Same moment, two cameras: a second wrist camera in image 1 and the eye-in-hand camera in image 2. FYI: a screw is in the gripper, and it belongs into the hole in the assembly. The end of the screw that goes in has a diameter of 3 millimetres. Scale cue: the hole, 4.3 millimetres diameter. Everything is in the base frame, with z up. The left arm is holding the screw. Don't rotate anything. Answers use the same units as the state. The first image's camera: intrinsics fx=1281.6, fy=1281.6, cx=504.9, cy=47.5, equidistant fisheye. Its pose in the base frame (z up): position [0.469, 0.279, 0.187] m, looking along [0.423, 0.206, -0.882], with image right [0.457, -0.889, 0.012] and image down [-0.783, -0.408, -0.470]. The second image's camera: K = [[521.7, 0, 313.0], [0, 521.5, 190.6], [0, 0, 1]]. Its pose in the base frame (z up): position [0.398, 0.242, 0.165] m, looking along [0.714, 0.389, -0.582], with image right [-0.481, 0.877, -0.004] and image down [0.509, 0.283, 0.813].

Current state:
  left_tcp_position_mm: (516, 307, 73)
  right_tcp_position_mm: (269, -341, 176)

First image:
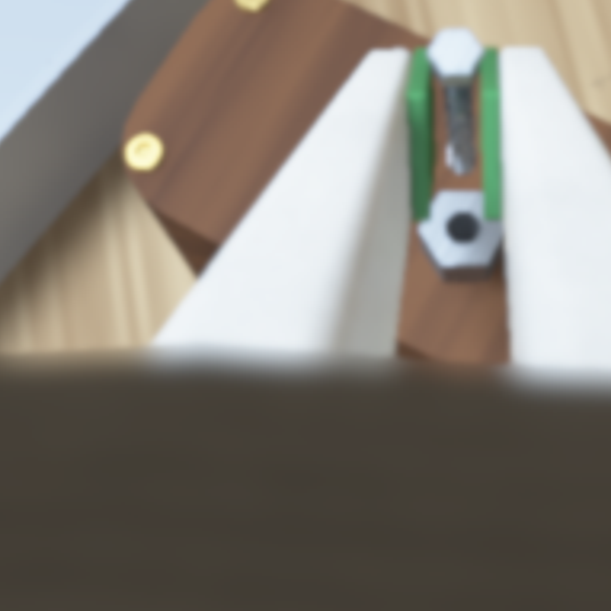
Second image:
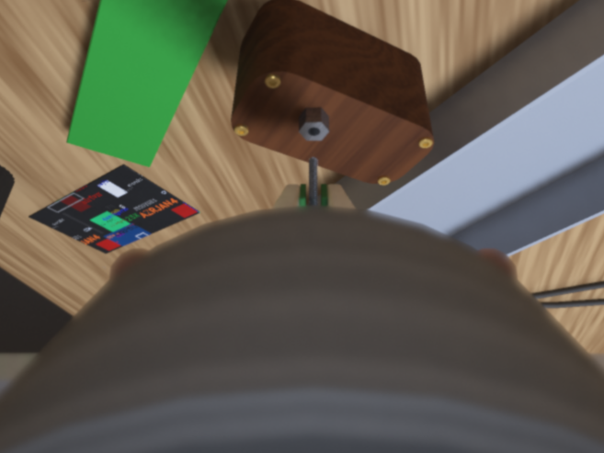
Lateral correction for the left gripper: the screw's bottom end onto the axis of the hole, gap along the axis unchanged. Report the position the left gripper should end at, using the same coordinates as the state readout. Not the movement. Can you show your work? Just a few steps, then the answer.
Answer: Now at (516, 307, 73)
Move by (-4, -2, 0)
x: 516 - 4 = 512
y: 307 - 2 = 305
z: 73 + 0 = 73
Answer: (512, 305, 73)

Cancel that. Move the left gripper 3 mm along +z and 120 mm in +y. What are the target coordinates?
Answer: (516, 427, 76)
